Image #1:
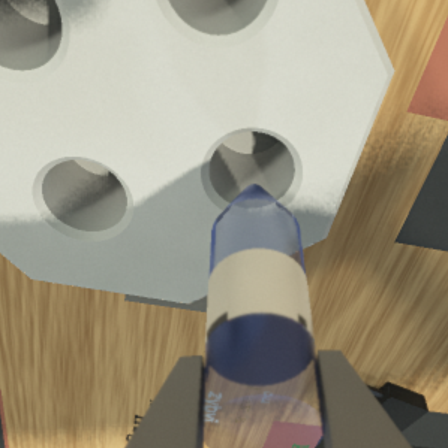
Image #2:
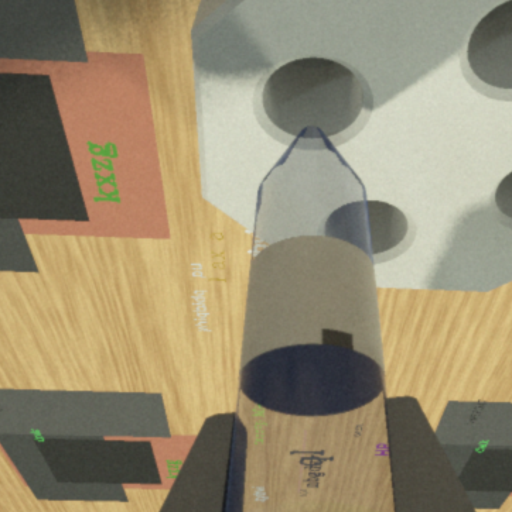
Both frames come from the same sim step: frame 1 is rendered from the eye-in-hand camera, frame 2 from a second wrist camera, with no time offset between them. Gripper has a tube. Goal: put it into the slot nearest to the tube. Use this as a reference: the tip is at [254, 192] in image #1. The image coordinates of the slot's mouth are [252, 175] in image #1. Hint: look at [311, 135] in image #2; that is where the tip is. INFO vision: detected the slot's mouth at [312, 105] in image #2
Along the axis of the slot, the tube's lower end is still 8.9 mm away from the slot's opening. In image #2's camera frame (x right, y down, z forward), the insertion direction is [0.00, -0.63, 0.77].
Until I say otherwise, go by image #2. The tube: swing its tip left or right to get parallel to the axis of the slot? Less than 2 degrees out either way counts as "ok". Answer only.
ok
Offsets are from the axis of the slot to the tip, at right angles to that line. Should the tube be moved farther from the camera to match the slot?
No
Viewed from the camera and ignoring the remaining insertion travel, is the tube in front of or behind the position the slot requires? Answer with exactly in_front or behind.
behind
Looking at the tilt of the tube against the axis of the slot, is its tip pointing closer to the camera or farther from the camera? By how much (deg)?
farther, 0.1 degrees
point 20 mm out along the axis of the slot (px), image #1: [253, 222]
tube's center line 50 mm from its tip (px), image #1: [259, 344]
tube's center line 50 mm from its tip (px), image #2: [312, 369]
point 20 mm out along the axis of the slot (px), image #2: [312, 169]
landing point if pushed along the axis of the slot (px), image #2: [311, 108]
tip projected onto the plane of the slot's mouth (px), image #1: [253, 173]
